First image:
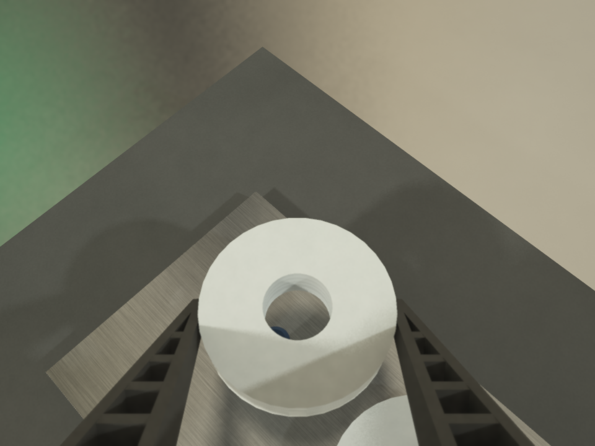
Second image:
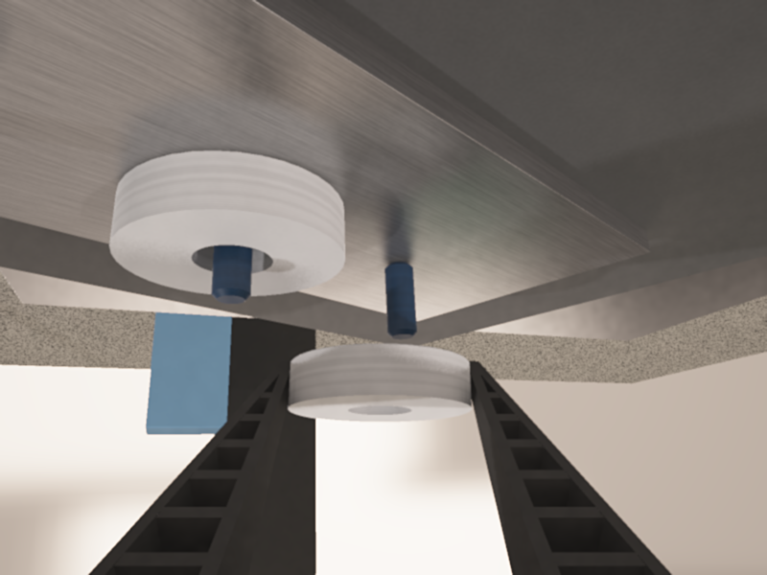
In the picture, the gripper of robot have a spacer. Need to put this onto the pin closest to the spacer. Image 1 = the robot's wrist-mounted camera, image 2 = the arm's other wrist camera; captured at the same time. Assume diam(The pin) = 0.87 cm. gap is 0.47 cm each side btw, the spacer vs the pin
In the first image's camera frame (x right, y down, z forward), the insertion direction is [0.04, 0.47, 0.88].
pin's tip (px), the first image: (274, 339)
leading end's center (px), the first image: (297, 321)
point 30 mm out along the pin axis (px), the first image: (265, 302)
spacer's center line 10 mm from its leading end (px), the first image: (297, 309)
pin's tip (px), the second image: (402, 336)
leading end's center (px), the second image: (379, 365)
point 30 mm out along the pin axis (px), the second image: (408, 443)
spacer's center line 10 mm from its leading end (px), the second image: (379, 400)
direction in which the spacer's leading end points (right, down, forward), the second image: [0.00, -0.94, 0.35]
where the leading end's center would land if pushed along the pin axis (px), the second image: (378, 340)
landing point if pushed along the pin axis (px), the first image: (298, 329)

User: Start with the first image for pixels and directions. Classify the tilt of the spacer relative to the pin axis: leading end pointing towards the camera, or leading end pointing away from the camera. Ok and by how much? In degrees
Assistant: away, 2°

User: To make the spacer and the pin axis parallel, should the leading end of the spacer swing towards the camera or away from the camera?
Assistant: towards

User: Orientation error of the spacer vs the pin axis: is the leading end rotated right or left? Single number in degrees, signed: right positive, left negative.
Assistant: -2

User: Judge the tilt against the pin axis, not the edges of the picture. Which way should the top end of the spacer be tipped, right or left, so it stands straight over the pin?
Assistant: It should be tipped left.

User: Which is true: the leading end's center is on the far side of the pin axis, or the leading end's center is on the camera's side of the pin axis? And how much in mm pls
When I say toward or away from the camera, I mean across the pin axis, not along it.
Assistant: far side, 1.5 mm

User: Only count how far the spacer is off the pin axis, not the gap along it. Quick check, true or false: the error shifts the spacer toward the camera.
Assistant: False

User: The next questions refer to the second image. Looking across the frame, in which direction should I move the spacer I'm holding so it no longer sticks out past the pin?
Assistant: To the right.
